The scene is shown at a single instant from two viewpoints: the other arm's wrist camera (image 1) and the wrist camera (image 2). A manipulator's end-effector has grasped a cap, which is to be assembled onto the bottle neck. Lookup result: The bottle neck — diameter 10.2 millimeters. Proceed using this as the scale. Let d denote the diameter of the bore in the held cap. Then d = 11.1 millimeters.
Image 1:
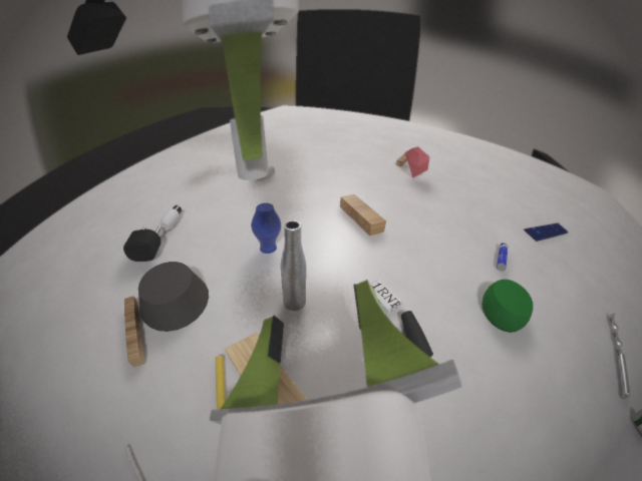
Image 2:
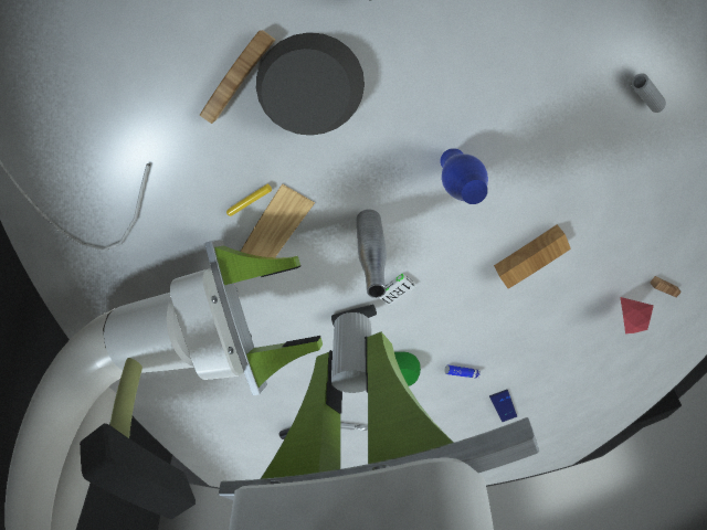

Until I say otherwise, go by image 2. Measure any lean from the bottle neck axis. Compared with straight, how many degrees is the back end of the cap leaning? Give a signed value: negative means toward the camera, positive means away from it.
-3°

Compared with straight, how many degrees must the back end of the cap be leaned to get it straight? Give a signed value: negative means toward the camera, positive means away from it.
+3°
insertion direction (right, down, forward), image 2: [-0.02, -0.64, 0.77]
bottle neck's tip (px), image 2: [376, 291]
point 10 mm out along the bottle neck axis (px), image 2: [377, 305]
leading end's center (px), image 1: [253, 173]
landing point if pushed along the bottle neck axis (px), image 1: [258, 232]

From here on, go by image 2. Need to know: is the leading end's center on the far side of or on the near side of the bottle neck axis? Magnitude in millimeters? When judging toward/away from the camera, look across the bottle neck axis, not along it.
near side, 16.1 mm
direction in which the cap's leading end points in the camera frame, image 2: [0.00, -0.61, 0.80]
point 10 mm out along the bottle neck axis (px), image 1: [292, 210]
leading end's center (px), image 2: [352, 325]
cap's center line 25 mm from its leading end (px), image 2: [352, 375]
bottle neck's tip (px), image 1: [292, 225]

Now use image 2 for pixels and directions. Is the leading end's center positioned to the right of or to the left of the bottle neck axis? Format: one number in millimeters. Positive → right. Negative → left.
-11.9

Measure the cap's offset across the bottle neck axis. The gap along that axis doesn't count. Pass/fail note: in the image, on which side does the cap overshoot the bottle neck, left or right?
Left

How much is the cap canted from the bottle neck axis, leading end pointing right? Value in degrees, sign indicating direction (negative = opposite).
1
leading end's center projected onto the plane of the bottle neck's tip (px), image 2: [351, 269]

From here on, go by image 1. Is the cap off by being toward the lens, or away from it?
Toward the lens, 5.1 mm.

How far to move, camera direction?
5.1 mm away from the camera.

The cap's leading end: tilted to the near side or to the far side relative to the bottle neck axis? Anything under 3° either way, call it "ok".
ok
